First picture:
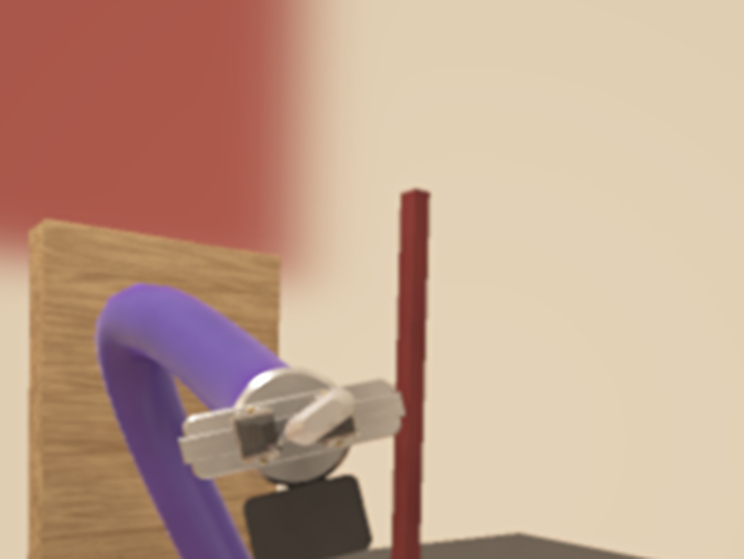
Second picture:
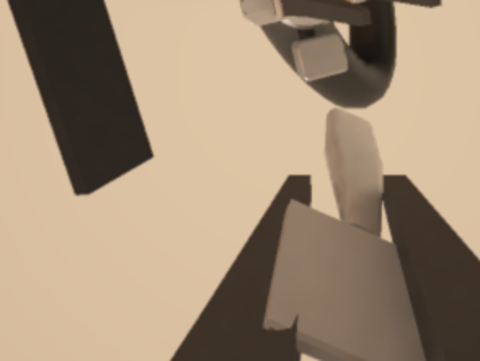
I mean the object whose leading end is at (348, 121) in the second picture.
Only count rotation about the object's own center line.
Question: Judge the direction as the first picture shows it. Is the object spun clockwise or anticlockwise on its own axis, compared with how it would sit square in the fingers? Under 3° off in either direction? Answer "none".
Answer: Anticlockwise
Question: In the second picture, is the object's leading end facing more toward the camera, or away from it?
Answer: Away
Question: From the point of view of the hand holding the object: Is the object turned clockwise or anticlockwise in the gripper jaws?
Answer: Clockwise
